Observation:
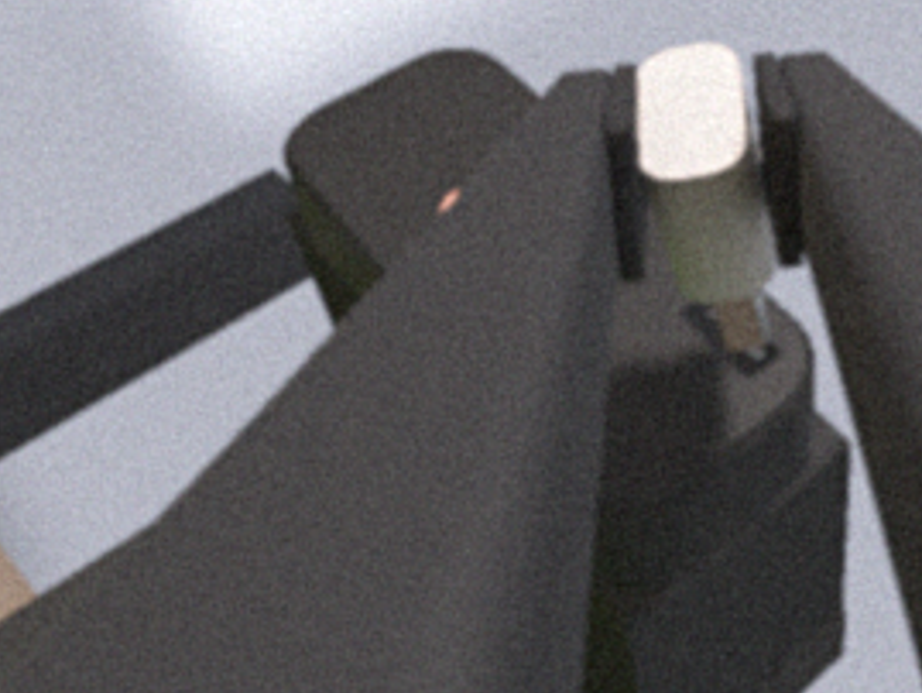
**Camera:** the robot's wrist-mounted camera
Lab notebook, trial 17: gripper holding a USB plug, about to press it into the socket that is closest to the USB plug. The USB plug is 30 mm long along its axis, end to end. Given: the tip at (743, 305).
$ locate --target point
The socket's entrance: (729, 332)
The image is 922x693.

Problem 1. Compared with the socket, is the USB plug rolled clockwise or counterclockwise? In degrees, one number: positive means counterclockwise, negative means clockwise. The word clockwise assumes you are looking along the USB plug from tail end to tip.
-37

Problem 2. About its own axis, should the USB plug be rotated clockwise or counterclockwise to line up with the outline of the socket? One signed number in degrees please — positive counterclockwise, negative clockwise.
37

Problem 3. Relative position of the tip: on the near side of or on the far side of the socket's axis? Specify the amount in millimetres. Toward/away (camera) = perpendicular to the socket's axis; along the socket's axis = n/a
near side, 4 mm

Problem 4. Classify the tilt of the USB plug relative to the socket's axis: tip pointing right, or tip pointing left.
right

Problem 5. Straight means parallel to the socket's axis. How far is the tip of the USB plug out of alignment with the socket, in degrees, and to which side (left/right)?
8 degrees, right

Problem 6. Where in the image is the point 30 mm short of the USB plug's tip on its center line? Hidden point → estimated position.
(689, 108)

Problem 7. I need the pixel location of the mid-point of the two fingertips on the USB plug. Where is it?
(699, 124)

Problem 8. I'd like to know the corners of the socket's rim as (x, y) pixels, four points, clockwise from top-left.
(679, 313), (711, 289), (782, 353), (749, 379)

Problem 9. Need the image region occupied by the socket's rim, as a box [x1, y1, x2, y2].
[679, 289, 782, 379]

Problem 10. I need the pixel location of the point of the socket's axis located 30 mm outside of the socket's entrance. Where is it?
(718, 155)

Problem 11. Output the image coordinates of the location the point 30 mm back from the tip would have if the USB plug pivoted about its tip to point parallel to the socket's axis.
(733, 108)

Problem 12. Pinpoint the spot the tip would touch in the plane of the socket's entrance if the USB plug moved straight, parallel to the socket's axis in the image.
(745, 361)

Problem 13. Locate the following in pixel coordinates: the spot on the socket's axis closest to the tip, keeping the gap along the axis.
(726, 277)
